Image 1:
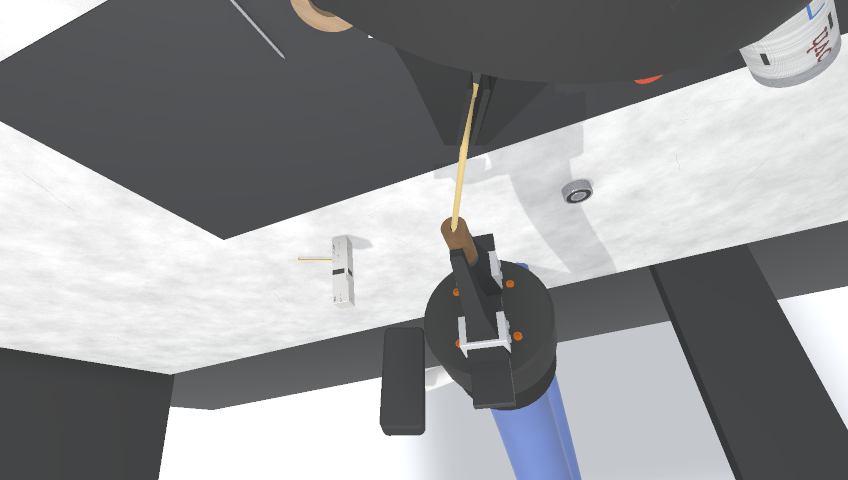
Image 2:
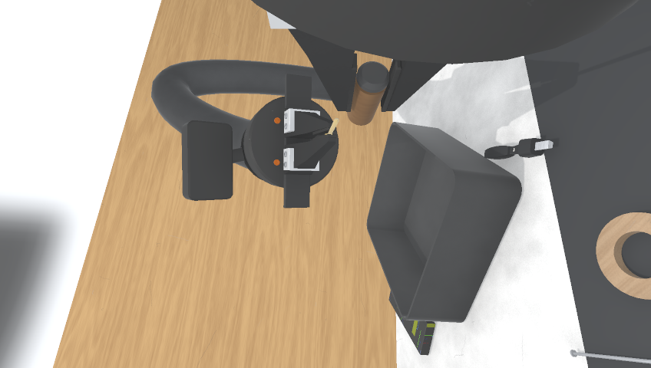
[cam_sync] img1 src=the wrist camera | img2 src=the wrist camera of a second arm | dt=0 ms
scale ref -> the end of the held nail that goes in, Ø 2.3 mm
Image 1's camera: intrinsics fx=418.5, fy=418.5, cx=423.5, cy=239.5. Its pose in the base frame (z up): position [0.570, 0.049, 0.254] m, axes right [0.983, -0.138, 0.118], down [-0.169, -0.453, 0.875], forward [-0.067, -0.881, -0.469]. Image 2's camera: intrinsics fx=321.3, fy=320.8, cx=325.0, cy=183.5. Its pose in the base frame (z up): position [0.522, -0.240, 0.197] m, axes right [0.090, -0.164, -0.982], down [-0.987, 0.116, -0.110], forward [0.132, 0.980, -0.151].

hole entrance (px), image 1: (453, 227)
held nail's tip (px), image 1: (453, 232)
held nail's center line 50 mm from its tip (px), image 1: (465, 137)
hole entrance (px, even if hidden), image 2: (360, 113)
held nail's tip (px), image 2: (337, 119)
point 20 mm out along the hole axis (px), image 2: (353, 132)
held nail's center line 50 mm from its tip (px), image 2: (330, 132)
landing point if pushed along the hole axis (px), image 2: (339, 109)
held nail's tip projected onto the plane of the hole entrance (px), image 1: (458, 244)

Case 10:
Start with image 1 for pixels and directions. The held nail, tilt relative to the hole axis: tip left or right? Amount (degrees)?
left, 17.3 degrees

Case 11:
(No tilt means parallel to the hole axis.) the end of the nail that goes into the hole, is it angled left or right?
left

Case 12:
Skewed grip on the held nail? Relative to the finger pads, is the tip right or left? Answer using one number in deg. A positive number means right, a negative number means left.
0.0

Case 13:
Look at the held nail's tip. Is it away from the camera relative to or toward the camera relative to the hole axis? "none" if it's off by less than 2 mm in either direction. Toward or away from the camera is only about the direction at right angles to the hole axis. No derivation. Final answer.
toward

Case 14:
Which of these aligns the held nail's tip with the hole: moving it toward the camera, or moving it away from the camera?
away

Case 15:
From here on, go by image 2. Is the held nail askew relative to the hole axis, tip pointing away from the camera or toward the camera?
toward
